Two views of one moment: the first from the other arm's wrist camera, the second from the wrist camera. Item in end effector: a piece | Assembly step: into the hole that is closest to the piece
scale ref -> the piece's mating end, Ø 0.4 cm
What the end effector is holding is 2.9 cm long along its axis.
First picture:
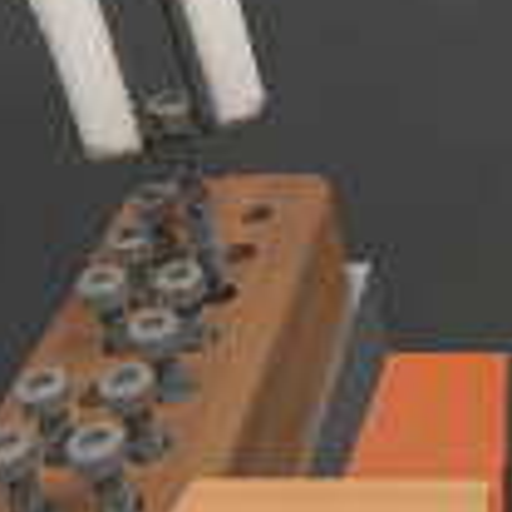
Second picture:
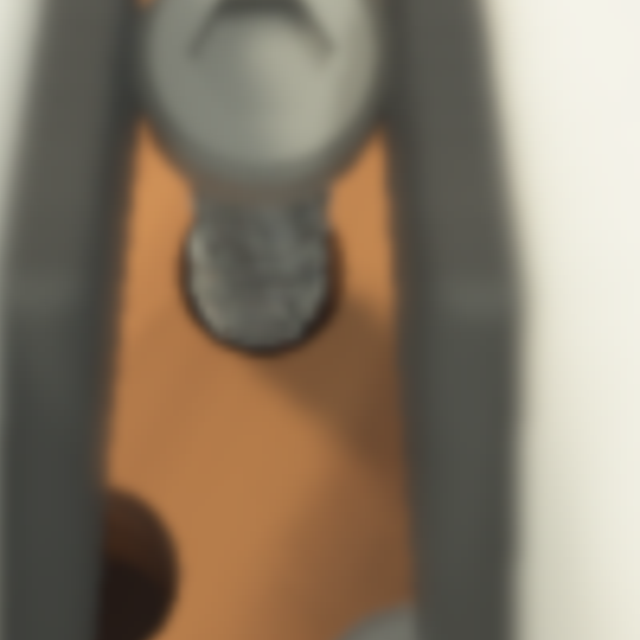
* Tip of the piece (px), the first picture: (215, 284)
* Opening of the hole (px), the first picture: (218, 295)
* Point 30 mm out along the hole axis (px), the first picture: (163, 103)
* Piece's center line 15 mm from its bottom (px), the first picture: (192, 191)
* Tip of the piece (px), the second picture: (259, 284)
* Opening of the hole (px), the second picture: (261, 270)
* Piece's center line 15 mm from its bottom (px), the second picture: (260, 175)
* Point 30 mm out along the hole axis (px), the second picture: (293, 23)
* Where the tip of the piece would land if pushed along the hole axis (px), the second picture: (258, 293)
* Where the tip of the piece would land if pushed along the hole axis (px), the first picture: (218, 292)

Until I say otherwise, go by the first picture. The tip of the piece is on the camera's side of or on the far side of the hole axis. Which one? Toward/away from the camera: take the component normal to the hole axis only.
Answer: Far side

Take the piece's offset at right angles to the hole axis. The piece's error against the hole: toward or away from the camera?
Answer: Away

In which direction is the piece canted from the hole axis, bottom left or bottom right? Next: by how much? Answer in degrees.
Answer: Left, 1°

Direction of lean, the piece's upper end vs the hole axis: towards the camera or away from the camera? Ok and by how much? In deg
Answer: 0°

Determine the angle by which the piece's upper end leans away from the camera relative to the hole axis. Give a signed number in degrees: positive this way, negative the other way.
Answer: 0
